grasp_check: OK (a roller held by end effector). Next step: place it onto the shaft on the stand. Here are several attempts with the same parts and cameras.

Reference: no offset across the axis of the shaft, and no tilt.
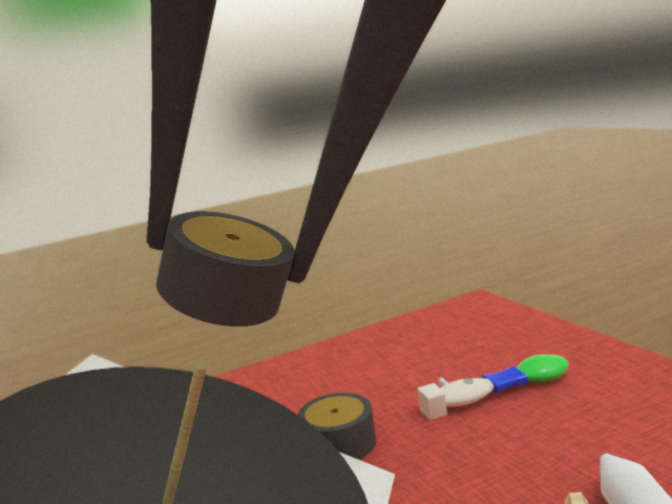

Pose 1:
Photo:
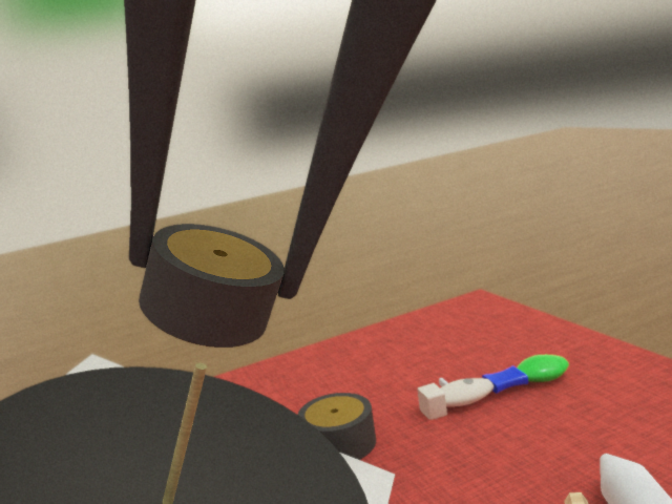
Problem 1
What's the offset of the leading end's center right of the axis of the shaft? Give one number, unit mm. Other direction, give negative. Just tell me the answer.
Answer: -3

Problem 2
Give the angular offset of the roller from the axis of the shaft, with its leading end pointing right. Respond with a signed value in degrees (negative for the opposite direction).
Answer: -2

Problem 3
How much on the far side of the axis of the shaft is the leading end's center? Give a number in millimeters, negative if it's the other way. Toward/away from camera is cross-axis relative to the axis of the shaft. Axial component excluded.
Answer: -9

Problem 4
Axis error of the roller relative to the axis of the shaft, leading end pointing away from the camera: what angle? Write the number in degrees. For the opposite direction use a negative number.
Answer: 1
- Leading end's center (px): (203, 312)
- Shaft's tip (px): (201, 366)
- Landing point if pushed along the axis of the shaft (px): (187, 379)

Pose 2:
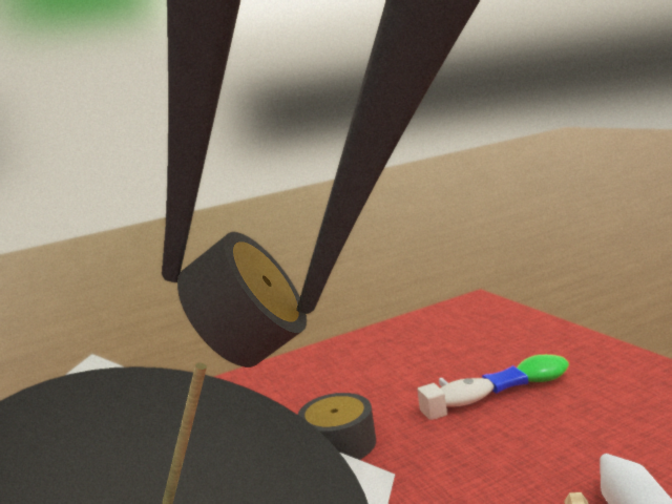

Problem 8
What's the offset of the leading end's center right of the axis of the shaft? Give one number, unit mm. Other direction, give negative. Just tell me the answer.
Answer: 2

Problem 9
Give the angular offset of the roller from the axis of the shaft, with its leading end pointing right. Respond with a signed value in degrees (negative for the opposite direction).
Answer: -34

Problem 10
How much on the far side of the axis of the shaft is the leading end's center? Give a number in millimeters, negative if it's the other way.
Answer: 3

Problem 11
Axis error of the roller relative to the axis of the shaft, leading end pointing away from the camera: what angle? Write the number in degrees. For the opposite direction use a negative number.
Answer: 3
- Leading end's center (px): (220, 317)
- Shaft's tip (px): (201, 366)
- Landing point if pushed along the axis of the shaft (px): (208, 363)

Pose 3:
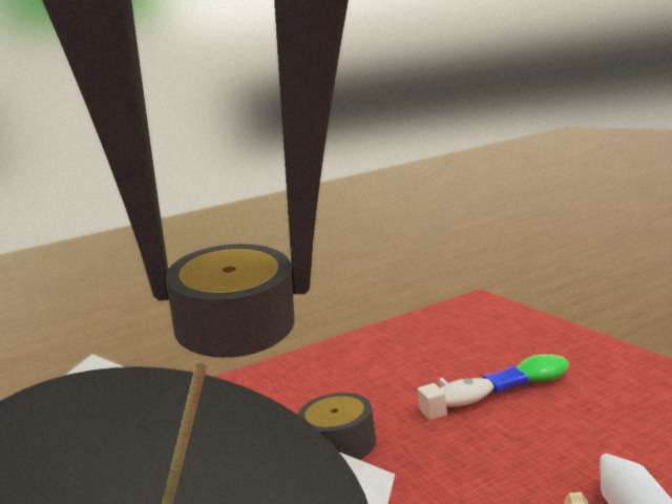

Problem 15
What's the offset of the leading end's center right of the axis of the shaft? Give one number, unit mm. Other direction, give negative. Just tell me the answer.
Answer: 8

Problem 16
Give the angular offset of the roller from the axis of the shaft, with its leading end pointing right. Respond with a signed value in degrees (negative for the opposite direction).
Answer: 18

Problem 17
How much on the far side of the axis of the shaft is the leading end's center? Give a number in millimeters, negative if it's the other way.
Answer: 3

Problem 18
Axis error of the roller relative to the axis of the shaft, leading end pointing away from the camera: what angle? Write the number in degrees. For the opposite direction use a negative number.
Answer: 3
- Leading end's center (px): (235, 325)
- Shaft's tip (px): (201, 366)
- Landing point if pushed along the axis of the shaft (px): (224, 366)

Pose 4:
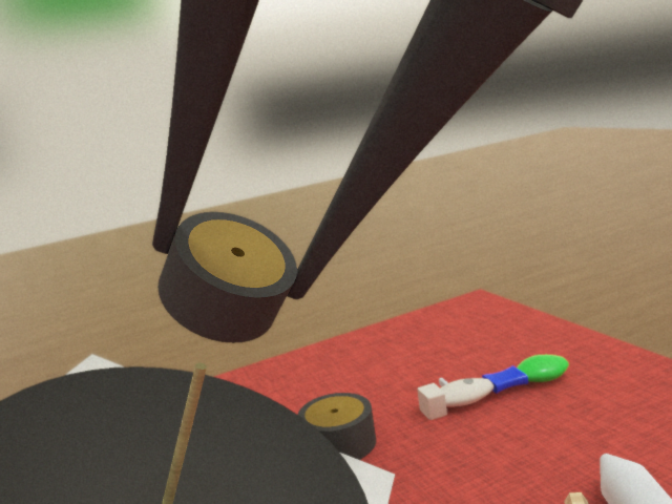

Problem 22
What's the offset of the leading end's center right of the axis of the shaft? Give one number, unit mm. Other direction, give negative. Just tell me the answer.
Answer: 0

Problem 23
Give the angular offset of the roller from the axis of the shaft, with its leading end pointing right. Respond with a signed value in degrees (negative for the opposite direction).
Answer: -7

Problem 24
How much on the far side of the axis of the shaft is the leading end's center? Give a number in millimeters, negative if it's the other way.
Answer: 4

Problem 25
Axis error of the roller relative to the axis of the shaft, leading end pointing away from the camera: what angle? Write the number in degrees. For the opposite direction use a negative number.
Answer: 14
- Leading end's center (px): (217, 299)
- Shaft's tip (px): (201, 366)
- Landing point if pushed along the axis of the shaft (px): (202, 359)

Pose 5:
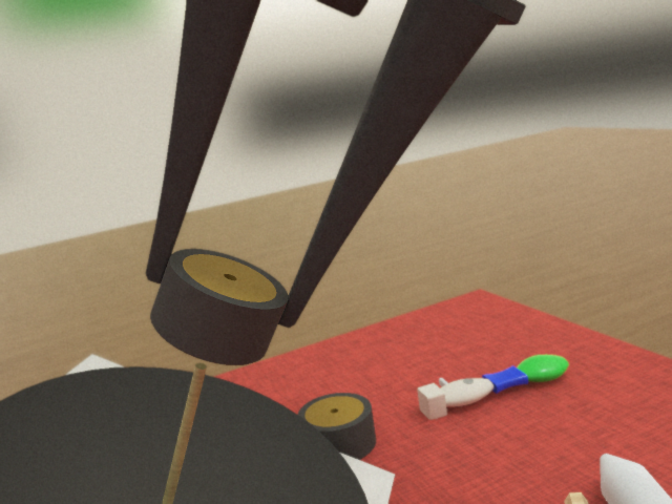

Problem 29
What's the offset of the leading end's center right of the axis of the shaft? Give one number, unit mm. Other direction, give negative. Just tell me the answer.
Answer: 0

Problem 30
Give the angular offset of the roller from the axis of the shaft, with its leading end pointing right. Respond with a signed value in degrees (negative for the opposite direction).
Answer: -6

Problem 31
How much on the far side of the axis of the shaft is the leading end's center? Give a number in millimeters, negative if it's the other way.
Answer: 0

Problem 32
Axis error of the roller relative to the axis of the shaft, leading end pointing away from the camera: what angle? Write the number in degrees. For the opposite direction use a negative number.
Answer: -3
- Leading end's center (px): (209, 332)
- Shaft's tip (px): (201, 366)
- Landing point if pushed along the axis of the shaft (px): (201, 366)
